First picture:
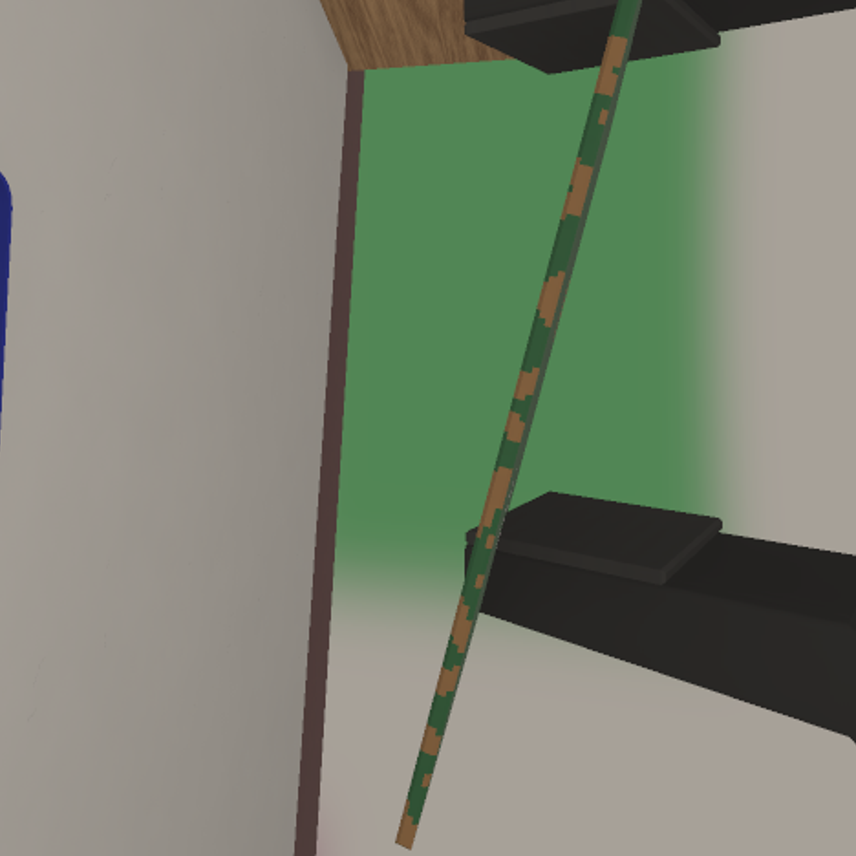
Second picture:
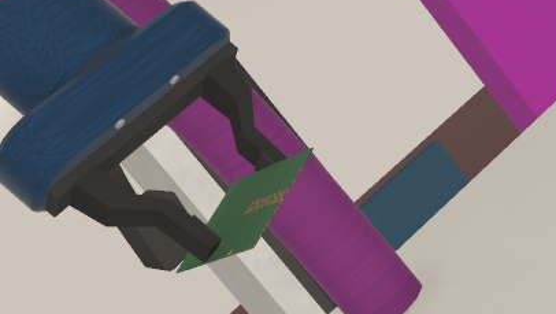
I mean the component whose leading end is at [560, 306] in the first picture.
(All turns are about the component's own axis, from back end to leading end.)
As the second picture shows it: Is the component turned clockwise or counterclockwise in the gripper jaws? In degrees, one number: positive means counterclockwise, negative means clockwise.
+15
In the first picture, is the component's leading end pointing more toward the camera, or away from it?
away
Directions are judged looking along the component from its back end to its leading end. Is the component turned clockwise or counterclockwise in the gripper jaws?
clockwise
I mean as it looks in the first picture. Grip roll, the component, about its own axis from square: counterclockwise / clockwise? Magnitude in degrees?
15° clockwise
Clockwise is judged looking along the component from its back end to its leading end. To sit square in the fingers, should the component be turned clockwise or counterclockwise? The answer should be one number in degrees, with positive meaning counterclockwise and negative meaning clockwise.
+15
